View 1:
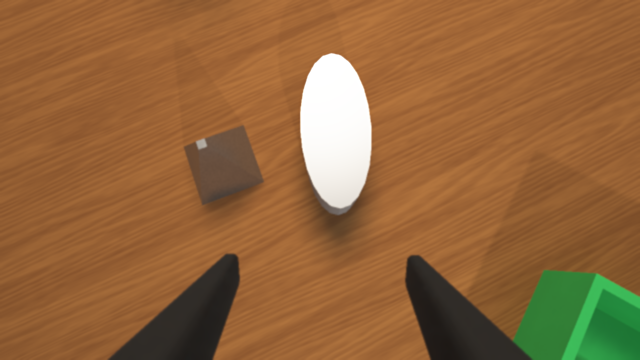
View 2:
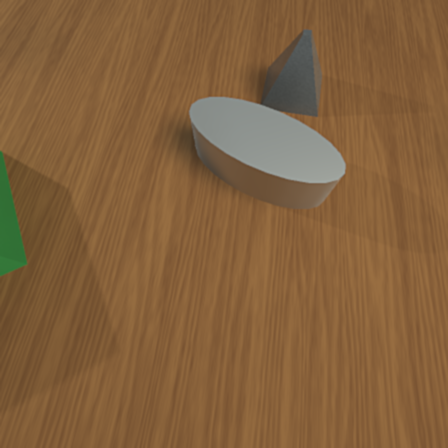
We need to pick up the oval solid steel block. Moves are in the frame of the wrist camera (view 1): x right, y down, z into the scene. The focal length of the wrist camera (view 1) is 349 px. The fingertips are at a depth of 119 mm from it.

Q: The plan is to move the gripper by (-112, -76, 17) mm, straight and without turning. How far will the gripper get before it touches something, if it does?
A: All the way

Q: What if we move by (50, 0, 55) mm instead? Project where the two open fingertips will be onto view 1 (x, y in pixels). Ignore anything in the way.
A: (364, 240) and (478, 241)

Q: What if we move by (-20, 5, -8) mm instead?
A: (170, 291) and (349, 293)

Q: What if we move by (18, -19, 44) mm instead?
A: (299, 203) and (420, 204)

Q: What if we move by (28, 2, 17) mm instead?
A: (320, 262) and (467, 263)

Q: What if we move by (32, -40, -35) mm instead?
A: (338, 141) and (576, 143)
